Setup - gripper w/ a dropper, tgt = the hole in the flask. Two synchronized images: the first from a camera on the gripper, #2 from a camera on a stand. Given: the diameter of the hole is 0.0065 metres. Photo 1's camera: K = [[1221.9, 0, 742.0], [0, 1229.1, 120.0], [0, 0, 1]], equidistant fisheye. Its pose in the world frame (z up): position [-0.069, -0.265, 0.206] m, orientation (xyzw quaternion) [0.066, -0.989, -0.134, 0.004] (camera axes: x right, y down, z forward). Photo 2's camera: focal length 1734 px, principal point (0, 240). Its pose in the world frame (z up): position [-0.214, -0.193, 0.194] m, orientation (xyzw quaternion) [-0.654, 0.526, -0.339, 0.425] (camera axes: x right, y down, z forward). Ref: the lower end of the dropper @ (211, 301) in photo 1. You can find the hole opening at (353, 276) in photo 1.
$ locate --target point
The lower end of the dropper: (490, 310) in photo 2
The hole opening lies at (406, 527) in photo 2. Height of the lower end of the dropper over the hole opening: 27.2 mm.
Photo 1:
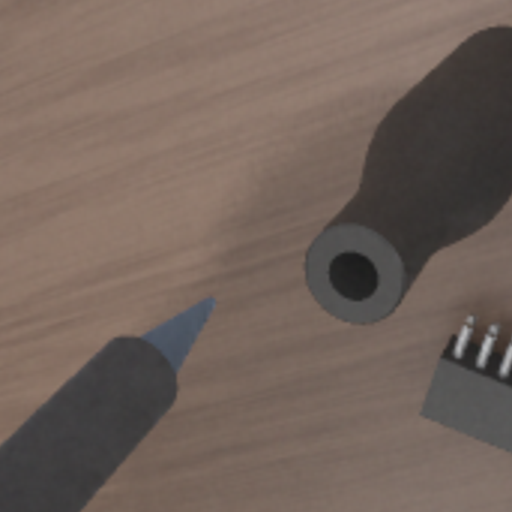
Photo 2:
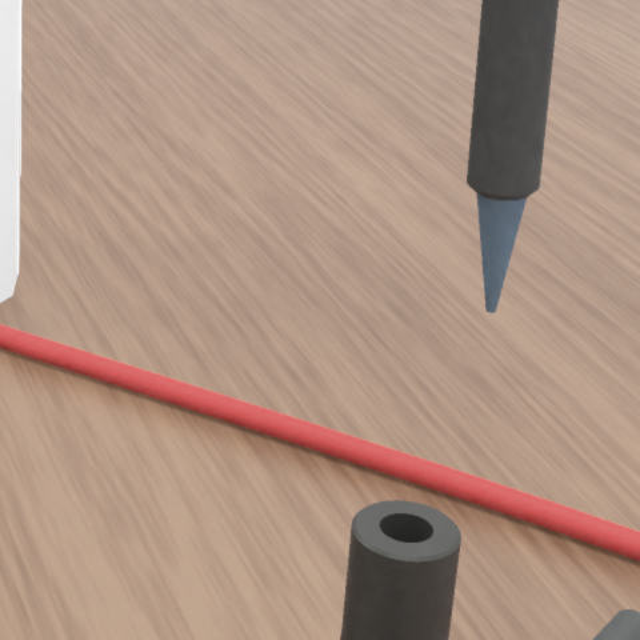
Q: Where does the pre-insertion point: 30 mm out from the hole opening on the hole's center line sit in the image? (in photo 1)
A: (266, 390)
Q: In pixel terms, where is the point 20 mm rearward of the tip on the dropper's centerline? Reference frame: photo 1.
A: (119, 395)
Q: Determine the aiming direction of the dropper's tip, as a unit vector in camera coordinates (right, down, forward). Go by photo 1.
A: [0.04, -0.29, 0.96]
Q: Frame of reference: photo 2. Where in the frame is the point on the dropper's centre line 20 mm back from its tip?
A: (505, 153)
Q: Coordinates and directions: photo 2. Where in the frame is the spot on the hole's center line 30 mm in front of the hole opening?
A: (430, 309)
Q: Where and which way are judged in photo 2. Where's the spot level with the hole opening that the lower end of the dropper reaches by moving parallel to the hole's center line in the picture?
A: (466, 504)
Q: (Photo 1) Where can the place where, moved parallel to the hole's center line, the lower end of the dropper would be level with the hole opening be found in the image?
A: (300, 211)
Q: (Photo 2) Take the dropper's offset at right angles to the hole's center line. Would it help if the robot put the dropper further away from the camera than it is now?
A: No
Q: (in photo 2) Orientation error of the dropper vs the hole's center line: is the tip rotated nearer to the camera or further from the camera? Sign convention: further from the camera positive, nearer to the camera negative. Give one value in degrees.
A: -1
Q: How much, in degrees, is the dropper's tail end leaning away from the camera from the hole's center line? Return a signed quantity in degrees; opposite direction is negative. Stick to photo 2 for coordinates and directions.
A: 1
